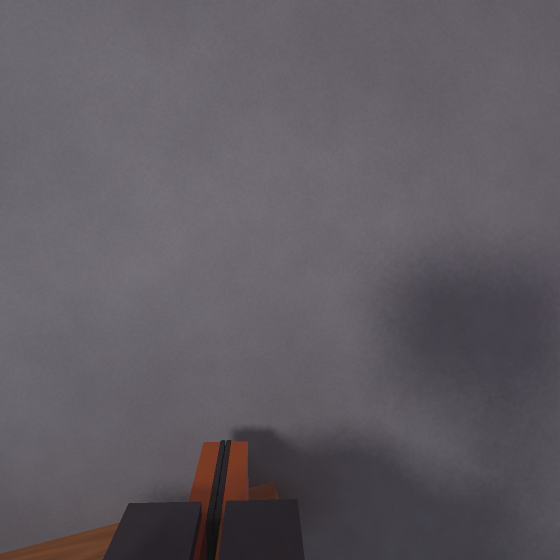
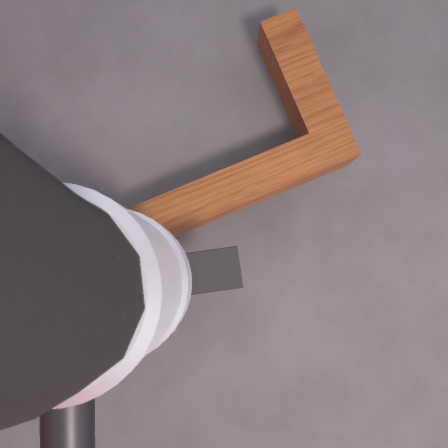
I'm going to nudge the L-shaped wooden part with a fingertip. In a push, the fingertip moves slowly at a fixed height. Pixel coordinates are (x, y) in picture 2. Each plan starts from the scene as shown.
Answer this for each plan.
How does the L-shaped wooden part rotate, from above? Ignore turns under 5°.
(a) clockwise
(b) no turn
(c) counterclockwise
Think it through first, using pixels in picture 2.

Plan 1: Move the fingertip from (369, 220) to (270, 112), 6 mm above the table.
Center of mass: (251, 155)
Looking along the push, its line passes 26 mm right of the center of mass.
Pushing on the right turns it counterclockwise.
Answer: c

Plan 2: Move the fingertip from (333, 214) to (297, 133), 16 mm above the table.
Center of mass: (251, 155)
Looking along the push, its line passes 28 mm right of the center of mass.
Pushing on the right turns it counterclockwise.
Answer: c

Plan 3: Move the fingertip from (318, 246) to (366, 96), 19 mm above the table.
Center of mass: (251, 155)
Looking along the push, its line passes 49 mm right of the center of mass.
Pushing on the right turns it counterclockwise.
Answer: c

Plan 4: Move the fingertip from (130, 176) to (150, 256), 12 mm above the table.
Center of mass: (251, 155)
Looking along the push, its line passes 67 mm right of the center of mass.
Pushing on the right turns it counterclockwise.
Answer: c
